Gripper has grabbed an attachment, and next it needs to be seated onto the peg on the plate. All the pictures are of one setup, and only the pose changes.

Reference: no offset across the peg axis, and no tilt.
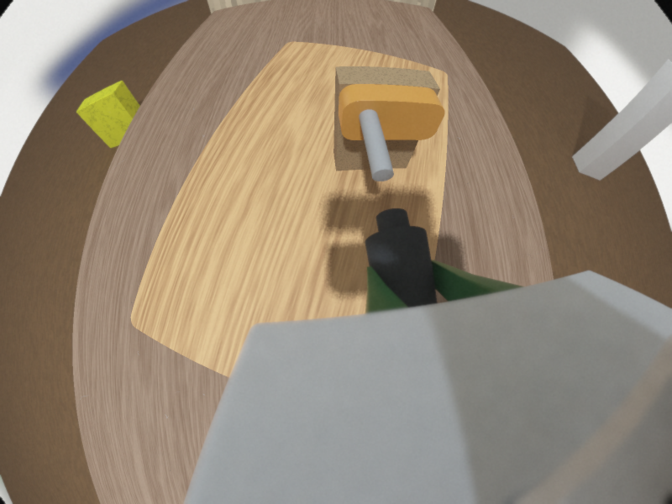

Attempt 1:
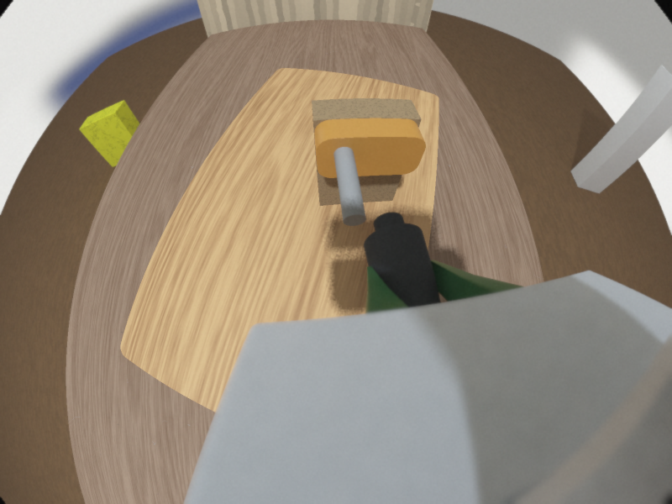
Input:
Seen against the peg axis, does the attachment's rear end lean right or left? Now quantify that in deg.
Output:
2° right
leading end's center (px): (388, 221)
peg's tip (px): (354, 220)
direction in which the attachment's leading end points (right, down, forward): [-0.11, -0.88, 0.47]

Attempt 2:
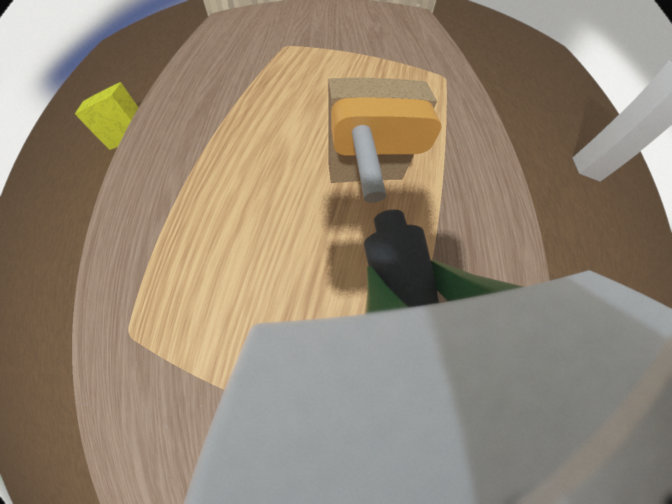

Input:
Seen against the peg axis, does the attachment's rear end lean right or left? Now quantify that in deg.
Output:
3° right
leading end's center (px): (388, 217)
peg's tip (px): (375, 197)
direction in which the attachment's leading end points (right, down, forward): [-0.13, -0.93, 0.35]

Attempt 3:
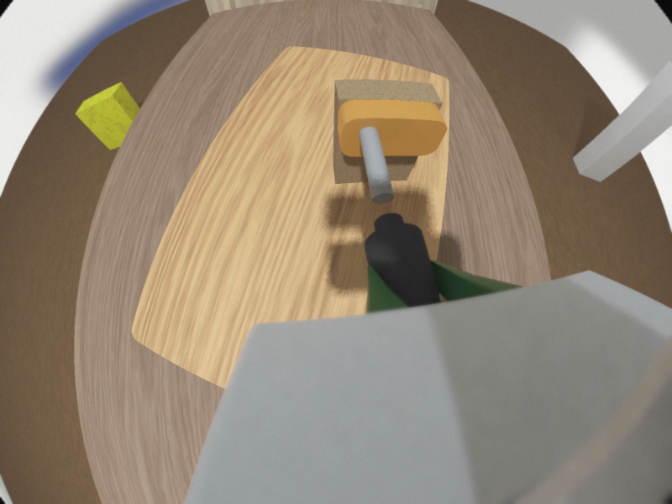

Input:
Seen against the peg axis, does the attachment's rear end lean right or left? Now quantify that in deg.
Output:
4° right
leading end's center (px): (388, 222)
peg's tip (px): (383, 198)
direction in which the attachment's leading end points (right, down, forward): [-0.10, -0.86, 0.50]

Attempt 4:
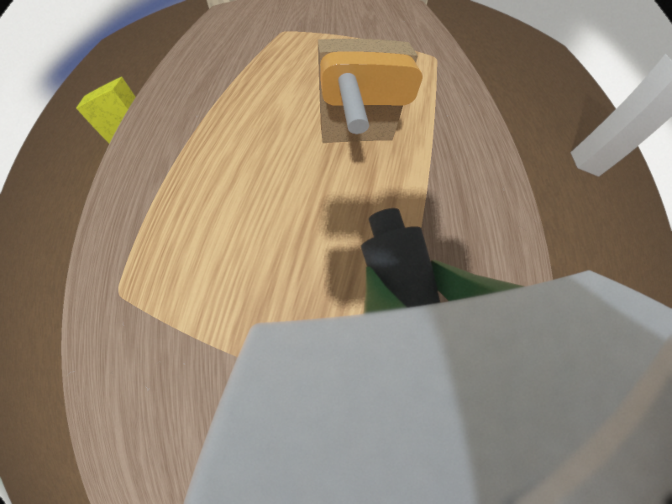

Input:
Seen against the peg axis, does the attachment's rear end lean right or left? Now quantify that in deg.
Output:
7° right
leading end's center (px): (383, 214)
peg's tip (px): (358, 126)
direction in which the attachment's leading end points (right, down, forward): [-0.24, -0.95, 0.19]
